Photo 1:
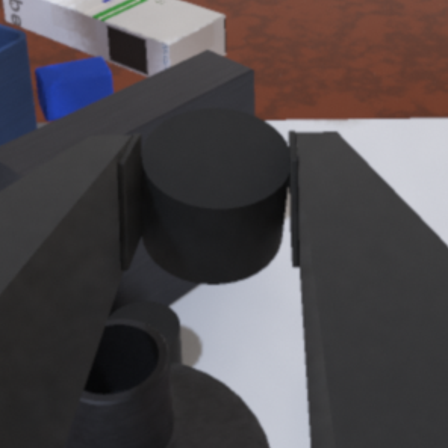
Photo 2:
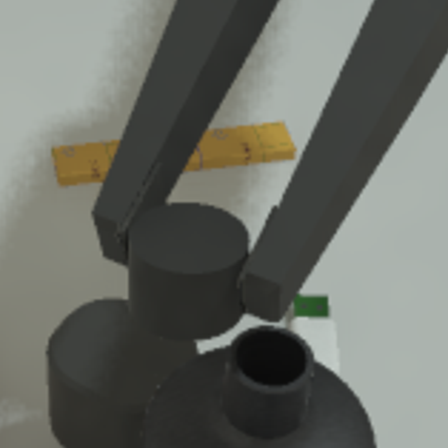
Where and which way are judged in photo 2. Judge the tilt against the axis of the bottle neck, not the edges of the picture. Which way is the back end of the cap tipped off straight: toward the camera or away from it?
The back end is tipped away from the camera.

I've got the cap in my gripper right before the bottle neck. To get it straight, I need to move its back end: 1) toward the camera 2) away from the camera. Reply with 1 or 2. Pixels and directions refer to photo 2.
1

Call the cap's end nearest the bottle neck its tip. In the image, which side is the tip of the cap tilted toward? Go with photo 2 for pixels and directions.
Right

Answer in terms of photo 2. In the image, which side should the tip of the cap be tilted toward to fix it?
Left

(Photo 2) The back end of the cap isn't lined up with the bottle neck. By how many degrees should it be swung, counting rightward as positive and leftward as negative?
+2°

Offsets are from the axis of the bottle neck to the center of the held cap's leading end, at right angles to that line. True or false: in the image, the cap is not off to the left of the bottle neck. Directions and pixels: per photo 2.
False

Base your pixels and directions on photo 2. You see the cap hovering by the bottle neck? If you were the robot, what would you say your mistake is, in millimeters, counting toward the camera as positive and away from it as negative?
+4.4 mm
